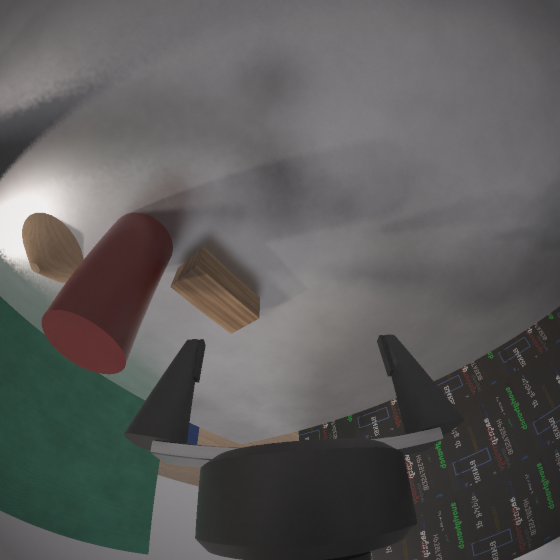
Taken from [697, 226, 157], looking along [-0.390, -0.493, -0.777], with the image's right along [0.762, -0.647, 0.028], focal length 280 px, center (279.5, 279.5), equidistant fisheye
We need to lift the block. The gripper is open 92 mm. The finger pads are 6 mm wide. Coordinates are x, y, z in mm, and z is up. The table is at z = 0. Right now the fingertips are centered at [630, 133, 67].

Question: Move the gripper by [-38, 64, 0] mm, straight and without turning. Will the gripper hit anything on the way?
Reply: Yes.

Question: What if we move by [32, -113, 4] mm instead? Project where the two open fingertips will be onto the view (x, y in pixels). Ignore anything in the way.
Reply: [361, 398] and [464, 381]

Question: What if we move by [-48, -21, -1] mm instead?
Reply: [186, 384] and [325, 384]

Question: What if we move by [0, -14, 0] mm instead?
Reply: [224, 354] and [387, 348]

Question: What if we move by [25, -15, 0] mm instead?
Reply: [259, 336] and [425, 328]

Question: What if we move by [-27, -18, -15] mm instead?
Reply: [204, 353] and [346, 351]

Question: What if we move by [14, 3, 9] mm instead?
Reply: [215, 343] and [403, 336]

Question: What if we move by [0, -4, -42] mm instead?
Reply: [220, 292] and [362, 290]

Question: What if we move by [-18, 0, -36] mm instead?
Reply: [196, 309] and [338, 308]
